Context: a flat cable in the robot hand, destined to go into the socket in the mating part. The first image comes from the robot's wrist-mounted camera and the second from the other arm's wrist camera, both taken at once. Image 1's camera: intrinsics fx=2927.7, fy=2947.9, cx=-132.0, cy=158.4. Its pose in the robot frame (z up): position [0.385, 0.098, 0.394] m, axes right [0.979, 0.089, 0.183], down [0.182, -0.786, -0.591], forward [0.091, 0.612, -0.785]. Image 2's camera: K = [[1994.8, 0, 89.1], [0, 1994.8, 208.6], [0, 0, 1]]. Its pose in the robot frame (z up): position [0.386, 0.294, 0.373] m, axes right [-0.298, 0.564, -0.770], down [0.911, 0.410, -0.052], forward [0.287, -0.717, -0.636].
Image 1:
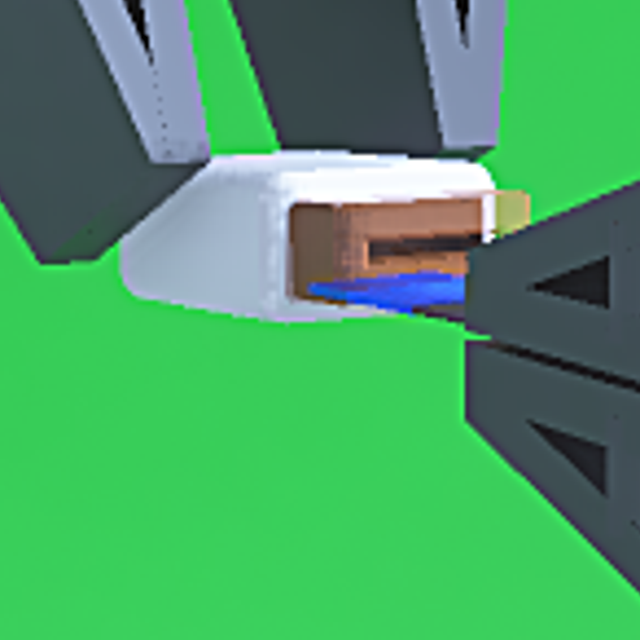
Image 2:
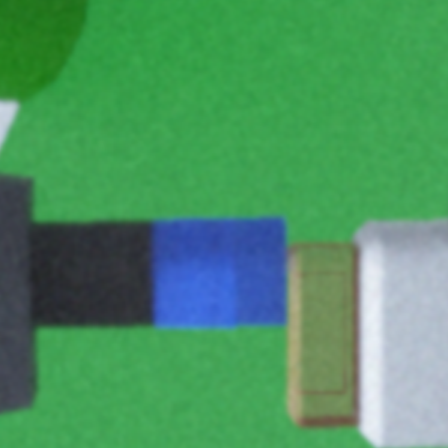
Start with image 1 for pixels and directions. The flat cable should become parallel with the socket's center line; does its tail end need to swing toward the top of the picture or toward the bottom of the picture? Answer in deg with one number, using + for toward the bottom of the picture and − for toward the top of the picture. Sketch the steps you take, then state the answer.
Tip at [371, 282]
10 mm back along its center line: [476, 303]
If it were straight, that would be at [475, 297]
The difference has a component of 5.9 px toward the bottom of the picture
At about 18.9 px/mm, that's 5.9 / 18.9 = 0.3 mm
Its tail end leans asin(0.3 / 10) = 2° that way, so its tip points toward the top of the picture
Answer: -2

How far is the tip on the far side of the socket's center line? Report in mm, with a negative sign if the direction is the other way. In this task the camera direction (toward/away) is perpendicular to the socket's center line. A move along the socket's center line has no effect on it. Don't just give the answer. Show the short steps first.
Image 1: tip at [371, 282], socket at [438, 249]
Image 2: tip at [286, 271], socket at [291, 334]
Let g be the gap along the axis, d the offset away from image 1's camera, and s the offset downward in image 1
s ≈ 2.3 mm
In image 1 it looks -3.4 mm out along the axis: 0.57 g + 0.82 d - 0.01 s = -3.4
In image 2 it looks 0.3 mm out along the axis: 1.0 g + 0.03 d + 0.09 s = 0.3
Solving: g = 0.2 mm, d = -4.3 mm
Answer: -4.3
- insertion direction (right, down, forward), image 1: [-0.40, -0.04, 0.92]
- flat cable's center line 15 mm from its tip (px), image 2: [88, 274]
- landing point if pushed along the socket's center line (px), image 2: [288, 271]
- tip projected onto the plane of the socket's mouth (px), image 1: [369, 281]
